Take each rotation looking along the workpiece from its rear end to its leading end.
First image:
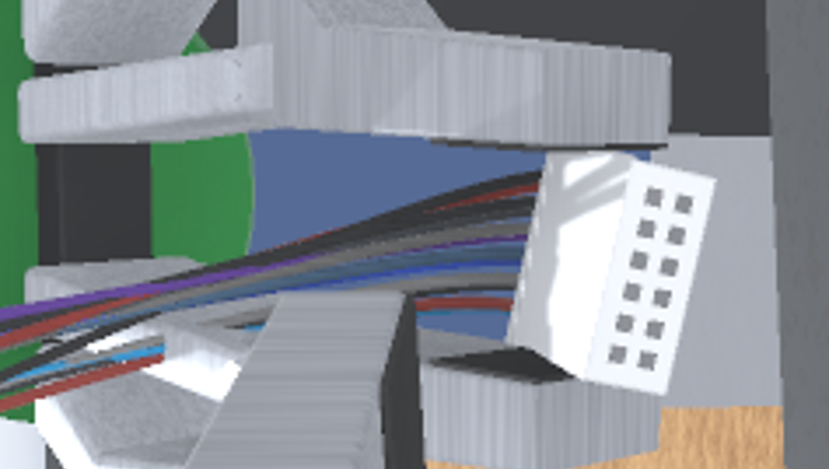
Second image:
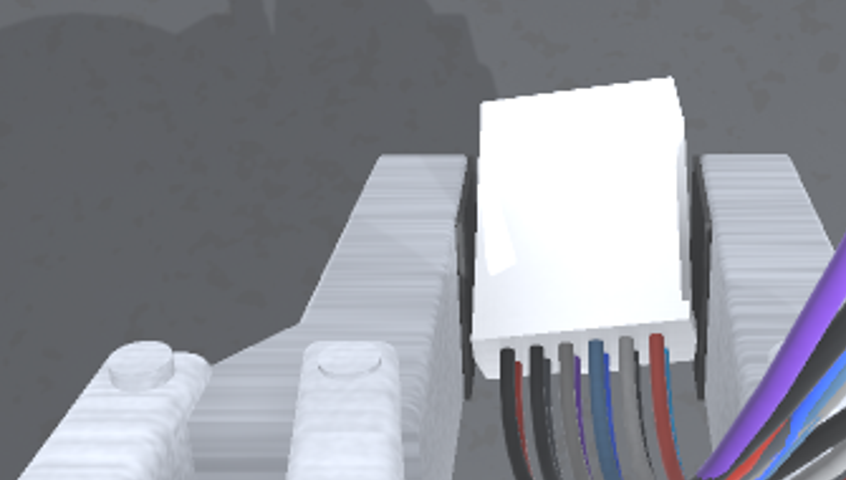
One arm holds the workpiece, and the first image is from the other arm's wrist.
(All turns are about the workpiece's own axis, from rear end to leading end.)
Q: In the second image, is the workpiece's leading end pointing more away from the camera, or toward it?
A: Away

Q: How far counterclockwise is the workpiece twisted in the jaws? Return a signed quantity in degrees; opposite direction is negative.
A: 12

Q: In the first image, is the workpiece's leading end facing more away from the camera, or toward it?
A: Toward
